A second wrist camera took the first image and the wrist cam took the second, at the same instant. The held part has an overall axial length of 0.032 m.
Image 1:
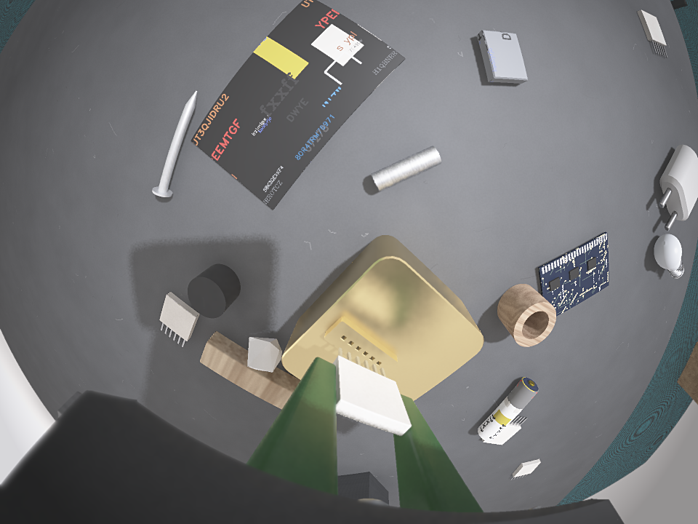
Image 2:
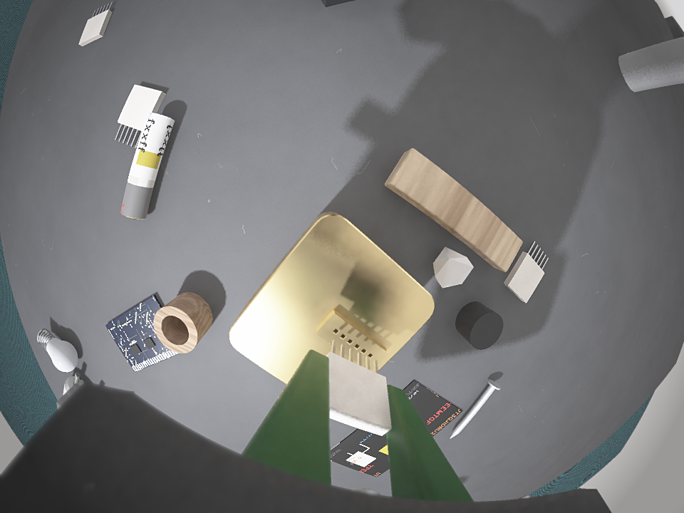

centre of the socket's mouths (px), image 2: (353, 344)
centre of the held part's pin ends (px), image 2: (355, 351)
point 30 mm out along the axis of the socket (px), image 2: (366, 395)
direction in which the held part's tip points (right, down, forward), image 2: [0.04, -0.34, 0.94]
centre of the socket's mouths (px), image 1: (361, 351)

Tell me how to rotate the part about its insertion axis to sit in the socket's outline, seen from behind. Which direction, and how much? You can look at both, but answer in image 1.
Clockwise, 10 degrees

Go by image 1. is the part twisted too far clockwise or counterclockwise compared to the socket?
counterclockwise
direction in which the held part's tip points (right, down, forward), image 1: [-0.06, -0.19, 0.98]
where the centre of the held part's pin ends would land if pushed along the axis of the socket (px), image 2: (353, 344)
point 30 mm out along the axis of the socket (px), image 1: (358, 414)
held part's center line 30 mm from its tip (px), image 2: (354, 417)

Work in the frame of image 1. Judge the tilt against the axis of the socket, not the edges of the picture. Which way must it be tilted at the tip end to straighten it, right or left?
right

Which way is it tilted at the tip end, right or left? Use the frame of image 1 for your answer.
left

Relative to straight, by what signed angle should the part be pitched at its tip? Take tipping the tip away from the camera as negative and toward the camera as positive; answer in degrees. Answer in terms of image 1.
+9°

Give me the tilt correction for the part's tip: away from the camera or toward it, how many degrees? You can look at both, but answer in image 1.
Toward the camera, 9°
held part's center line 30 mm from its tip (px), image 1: (372, 416)
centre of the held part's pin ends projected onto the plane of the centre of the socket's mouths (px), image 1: (361, 351)
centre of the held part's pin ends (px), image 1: (361, 359)

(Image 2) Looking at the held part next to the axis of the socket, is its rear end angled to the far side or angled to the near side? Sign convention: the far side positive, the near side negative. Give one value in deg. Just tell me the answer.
7

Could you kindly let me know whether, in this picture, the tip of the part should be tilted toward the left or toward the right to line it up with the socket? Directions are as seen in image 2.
The tip should be tilted toward the left.

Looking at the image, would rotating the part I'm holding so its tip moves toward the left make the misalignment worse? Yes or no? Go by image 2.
No
